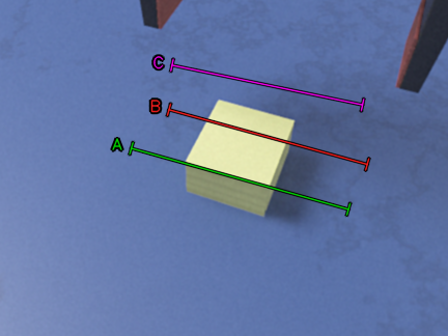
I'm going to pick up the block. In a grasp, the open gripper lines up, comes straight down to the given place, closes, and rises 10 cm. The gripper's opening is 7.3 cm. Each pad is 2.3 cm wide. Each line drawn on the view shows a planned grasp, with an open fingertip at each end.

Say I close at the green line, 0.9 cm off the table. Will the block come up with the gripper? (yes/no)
yes
